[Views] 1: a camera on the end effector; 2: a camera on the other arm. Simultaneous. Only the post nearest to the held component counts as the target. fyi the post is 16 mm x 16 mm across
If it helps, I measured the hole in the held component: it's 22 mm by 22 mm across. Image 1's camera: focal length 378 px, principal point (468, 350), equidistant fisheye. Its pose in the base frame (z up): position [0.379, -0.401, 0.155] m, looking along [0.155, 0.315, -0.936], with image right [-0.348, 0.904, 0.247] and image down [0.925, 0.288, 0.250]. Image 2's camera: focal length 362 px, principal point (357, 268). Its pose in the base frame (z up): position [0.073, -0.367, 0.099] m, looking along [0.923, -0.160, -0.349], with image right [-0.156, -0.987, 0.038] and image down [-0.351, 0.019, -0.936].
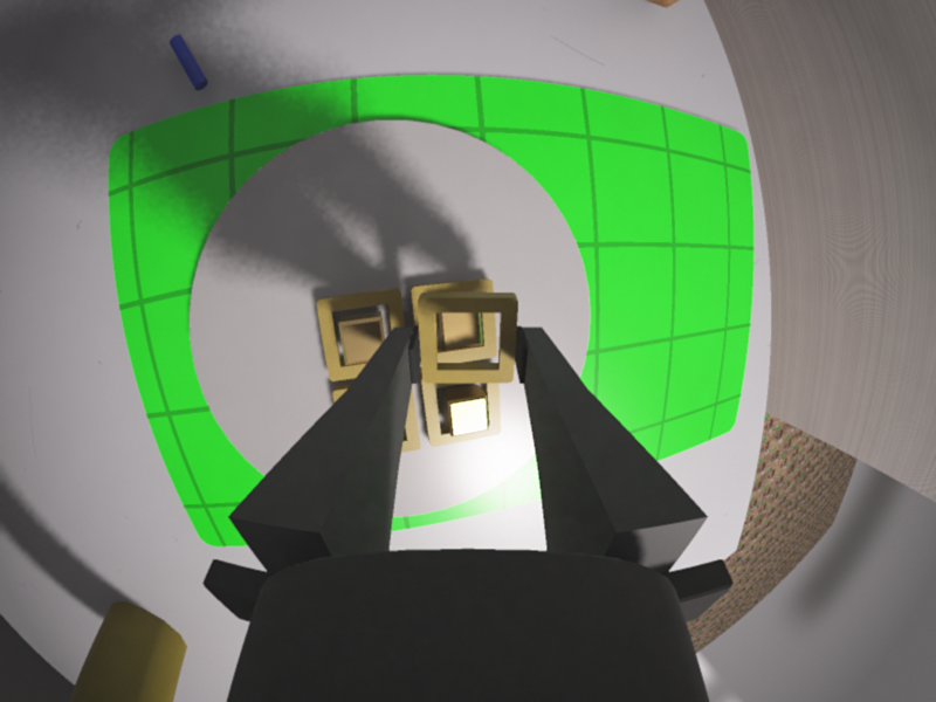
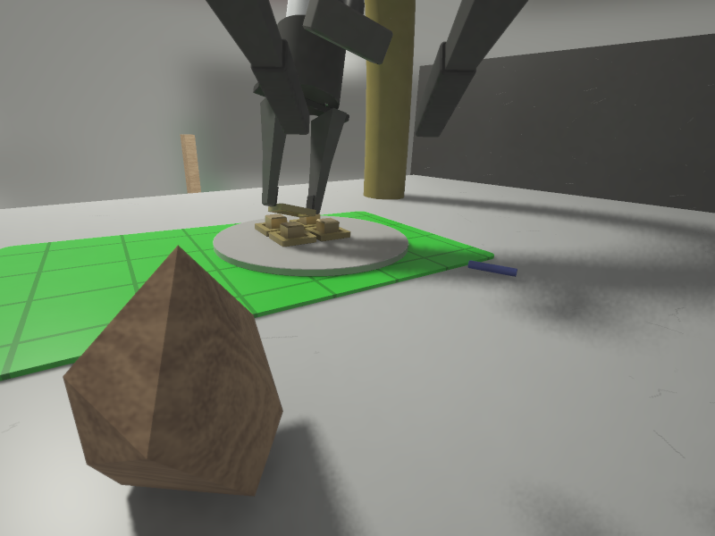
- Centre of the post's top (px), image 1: (461, 328)
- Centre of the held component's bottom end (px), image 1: (468, 335)
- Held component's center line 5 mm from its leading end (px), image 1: (468, 342)
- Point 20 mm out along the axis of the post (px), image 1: (476, 340)
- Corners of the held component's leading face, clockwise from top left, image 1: (419, 292), (516, 292), (511, 374), (424, 374)
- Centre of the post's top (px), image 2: (292, 223)
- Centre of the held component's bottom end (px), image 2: (291, 213)
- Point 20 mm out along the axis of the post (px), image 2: (291, 201)
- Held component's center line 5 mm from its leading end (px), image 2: (292, 208)
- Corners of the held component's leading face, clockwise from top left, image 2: (267, 211), (280, 209), (316, 216), (300, 217)
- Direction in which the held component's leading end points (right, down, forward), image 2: [-0.12, 0.99, 0.02]
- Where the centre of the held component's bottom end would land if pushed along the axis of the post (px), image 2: (291, 223)
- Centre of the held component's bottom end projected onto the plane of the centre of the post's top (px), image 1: (462, 330)
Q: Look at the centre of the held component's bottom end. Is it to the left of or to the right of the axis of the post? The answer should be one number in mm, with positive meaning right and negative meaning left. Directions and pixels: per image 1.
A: +0.1
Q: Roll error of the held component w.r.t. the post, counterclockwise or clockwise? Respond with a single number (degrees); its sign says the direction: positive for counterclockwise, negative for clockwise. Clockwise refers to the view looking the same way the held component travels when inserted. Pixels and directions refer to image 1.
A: -3
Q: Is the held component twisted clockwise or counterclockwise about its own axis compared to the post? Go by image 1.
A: Clockwise
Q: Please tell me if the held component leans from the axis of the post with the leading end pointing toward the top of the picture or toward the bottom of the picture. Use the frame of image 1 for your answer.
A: Up
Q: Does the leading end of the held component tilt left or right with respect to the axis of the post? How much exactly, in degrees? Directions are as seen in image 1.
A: Right, 14°
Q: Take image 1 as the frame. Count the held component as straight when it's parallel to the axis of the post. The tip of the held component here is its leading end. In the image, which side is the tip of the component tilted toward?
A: Right
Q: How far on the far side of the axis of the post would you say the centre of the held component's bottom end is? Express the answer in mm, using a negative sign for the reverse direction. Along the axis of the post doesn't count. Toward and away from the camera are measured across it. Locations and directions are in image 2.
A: +0.8
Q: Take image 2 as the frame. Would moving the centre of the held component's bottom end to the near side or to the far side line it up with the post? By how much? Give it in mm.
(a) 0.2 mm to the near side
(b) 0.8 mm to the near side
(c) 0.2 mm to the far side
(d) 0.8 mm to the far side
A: b
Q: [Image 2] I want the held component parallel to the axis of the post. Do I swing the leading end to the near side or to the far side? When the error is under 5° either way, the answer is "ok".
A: Far side
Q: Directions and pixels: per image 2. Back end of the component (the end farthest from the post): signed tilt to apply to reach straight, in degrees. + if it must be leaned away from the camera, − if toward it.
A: -18°
